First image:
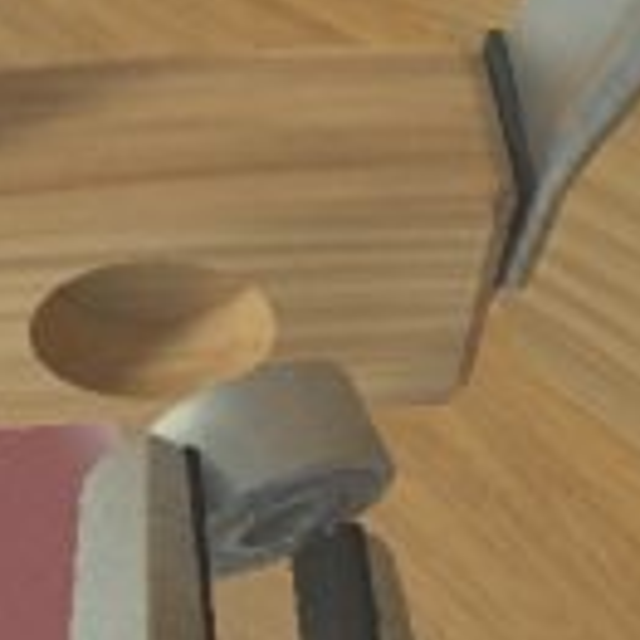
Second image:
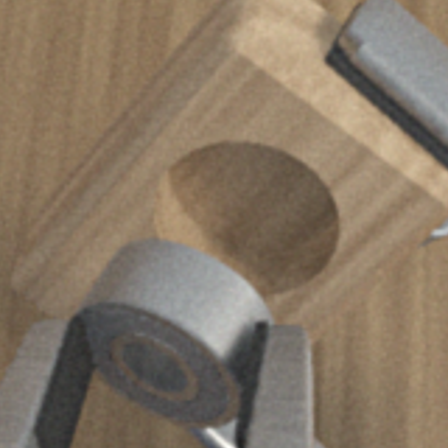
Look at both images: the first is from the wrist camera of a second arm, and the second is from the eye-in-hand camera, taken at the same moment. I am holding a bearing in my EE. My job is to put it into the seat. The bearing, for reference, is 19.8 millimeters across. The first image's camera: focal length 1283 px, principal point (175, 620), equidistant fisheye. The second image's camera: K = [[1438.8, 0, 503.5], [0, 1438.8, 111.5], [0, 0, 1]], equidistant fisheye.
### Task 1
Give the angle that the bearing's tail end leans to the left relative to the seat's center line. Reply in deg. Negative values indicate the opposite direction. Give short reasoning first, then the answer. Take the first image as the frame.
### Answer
Leading end at (238, 428)
10 mm back along its center line: (289, 537)
If it were straight, that would be at (245, 541)
The difference has a component of 44.6 px to the right
At about 12.91 px/mm, that's 44.6 / 12.91 = 3.5 mm
Its tail end leans asin(3.5 / 10) = 20° that way, so its leading end points to the left
Final answer: -20
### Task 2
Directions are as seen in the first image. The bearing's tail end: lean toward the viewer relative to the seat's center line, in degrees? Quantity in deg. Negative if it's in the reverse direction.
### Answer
-6
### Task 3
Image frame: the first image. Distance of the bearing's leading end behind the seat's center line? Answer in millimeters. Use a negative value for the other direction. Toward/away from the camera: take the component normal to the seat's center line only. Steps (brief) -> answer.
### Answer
The first image: leading end at (238, 428), seat at (152, 335)
The second image: leading end at (192, 306), seat at (246, 221)
Let g be the gap along the axis, d the offset away from the first image's camera, and s the offset to the right in the first image
s ≈ 6.7 mm
In the first image it looks 7.7 mm out along the axis: 0.82 g + 0.57 d - 0.02 s = 7.7
In the second image it looks -3.4 mm across the axis (right is positive): -0.9 d - 0.44 s = -3.4
Solving: g = 9.2 mm, d = 0.5 mm
Final answer: 0.5
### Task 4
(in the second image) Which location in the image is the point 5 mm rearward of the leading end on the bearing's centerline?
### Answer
(170, 341)
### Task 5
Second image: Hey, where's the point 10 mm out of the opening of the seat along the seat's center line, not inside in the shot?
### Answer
(232, 277)
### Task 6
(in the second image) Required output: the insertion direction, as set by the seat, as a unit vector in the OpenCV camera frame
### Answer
[0.00, -0.51, 0.86]
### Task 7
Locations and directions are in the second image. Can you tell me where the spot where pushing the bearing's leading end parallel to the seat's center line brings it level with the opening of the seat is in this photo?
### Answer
(206, 254)
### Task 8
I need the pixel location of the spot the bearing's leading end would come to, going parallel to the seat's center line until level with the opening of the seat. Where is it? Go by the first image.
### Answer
(232, 335)
